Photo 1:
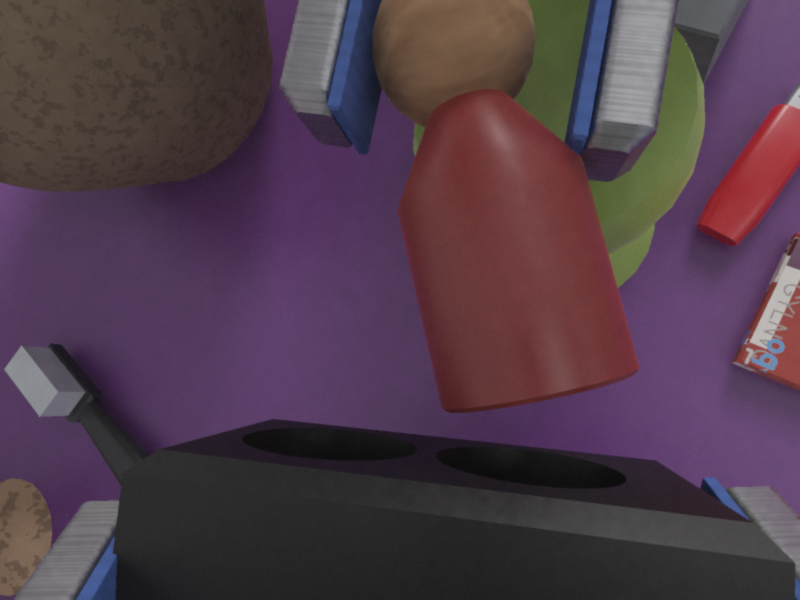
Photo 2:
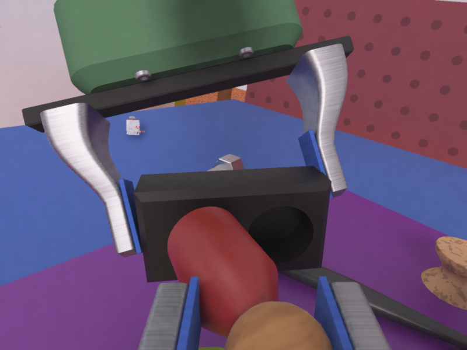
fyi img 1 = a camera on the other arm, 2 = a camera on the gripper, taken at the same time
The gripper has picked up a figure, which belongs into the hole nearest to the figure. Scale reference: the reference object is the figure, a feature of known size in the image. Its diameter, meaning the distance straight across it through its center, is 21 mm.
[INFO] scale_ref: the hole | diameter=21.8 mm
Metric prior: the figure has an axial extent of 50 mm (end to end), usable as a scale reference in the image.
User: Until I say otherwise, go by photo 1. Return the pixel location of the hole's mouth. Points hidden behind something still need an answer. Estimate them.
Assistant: x=527, y=464
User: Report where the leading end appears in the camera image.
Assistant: x=537, y=391
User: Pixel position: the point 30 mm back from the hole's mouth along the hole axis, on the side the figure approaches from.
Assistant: x=541, y=216
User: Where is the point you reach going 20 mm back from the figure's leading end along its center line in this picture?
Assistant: x=493, y=215
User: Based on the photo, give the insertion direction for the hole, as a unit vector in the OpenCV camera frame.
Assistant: [-0.08, 0.99, -0.10]
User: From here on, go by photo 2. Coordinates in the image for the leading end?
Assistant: x=204, y=239
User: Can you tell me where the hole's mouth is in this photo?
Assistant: x=205, y=241
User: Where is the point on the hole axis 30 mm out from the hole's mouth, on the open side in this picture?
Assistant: x=208, y=317
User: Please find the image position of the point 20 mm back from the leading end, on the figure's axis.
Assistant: x=231, y=284
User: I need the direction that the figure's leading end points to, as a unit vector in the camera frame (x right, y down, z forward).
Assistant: [-0.40, -0.33, 0.86]
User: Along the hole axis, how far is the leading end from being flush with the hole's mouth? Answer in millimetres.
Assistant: 9.0 mm
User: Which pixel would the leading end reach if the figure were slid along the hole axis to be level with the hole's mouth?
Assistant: x=203, y=223
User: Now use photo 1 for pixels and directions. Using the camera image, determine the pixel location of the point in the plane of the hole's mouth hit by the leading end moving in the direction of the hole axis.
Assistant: x=532, y=476
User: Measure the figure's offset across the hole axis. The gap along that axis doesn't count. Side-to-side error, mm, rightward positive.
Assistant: 0.7 mm
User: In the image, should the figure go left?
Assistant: Yes
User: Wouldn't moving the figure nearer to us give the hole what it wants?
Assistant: No
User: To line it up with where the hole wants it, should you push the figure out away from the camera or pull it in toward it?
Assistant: Push out
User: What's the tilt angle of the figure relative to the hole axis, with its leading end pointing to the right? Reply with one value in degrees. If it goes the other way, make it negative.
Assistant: 17
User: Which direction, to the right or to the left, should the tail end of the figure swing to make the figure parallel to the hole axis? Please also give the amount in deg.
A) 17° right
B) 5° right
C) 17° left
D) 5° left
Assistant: A
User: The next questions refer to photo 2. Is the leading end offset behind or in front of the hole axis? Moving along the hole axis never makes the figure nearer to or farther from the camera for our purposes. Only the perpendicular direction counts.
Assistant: in front
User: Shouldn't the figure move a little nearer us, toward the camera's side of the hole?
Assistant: No
